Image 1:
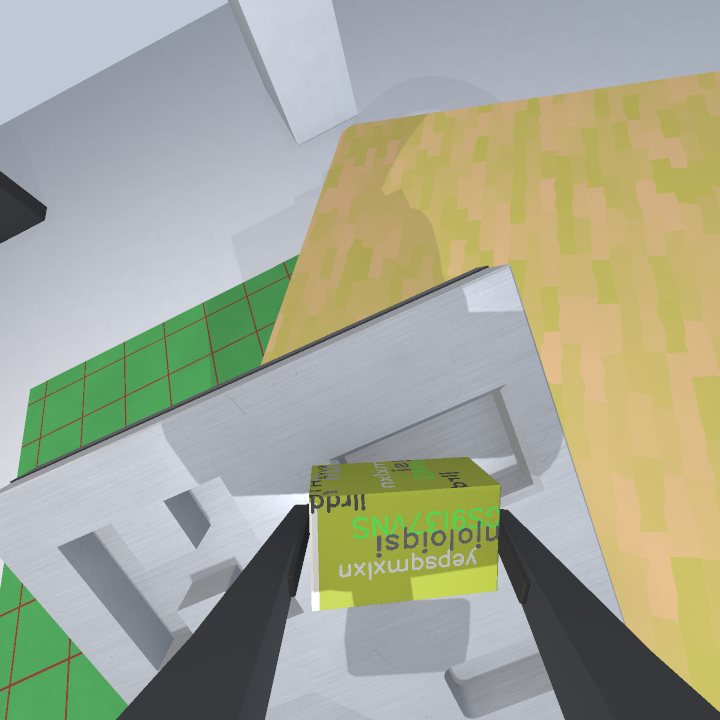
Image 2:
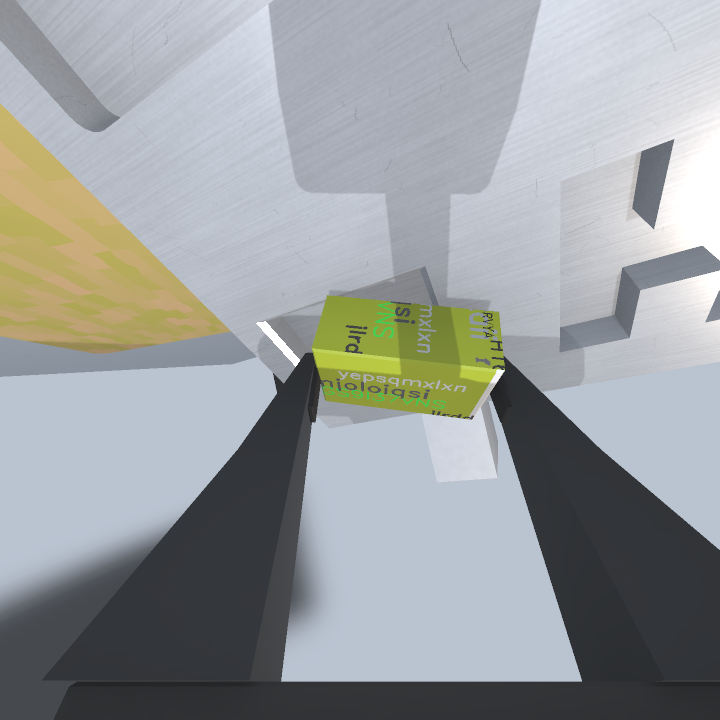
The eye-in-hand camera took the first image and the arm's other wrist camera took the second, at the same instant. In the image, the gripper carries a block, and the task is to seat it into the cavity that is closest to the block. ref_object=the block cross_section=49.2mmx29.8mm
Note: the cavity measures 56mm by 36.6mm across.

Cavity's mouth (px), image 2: (359, 340)
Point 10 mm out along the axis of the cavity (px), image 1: (448, 494)

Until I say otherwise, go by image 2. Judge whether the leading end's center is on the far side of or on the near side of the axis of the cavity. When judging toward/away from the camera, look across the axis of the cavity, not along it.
Near side
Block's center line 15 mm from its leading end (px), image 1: (403, 534)

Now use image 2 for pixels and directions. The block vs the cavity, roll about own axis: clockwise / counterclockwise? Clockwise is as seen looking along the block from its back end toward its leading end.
Clockwise
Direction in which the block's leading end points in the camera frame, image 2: [0.15, -0.83, 0.53]

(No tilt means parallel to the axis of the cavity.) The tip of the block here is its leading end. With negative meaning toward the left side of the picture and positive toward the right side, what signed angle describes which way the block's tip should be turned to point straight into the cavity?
-5°

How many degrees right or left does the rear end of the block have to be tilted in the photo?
5° right.
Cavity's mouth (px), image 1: (439, 475)
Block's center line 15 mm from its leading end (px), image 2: (402, 372)
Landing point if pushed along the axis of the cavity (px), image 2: (406, 326)
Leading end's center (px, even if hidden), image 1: (391, 505)
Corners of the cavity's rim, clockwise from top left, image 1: (337, 462), (502, 391), (537, 487), (383, 550)
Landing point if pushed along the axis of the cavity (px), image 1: (390, 498)
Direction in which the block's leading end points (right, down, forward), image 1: [-0.12, -0.10, 0.99]

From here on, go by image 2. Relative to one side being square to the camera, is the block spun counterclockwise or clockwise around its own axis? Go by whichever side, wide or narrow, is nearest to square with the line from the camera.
Clockwise

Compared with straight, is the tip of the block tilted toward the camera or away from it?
The tip is tilted 7° toward the camera.
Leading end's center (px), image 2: (406, 334)
